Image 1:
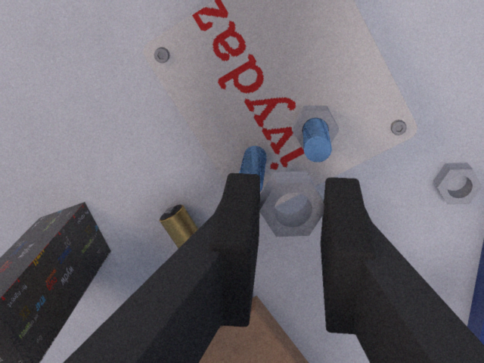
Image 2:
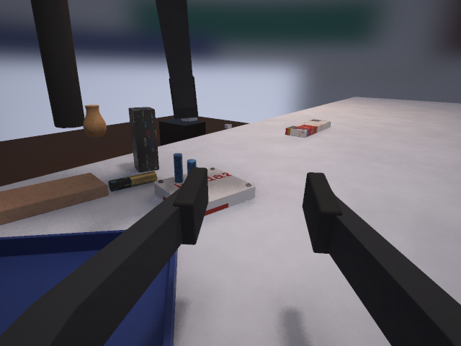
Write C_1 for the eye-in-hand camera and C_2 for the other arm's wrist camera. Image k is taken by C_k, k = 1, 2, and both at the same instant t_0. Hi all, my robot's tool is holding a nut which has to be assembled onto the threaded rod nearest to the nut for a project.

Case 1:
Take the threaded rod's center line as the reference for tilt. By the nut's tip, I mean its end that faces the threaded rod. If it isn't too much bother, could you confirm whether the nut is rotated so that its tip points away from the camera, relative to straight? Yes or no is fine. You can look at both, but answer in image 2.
Yes
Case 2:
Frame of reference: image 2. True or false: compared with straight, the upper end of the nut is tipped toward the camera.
True
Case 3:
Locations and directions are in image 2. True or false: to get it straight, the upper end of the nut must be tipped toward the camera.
False
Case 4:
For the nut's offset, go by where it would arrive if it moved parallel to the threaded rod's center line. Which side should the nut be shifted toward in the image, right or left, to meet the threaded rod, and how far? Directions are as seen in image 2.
Right, 0.8 mm
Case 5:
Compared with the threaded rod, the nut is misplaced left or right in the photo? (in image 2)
Left
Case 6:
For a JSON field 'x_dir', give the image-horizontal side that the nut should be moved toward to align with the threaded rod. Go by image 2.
right
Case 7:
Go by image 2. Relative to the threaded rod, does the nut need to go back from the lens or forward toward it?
Forward toward the lens, 7.6 mm.
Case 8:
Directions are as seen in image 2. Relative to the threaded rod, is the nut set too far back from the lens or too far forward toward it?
Too far back from the lens, 7.6 mm.
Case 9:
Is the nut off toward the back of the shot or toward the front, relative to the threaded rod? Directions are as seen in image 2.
Toward the back
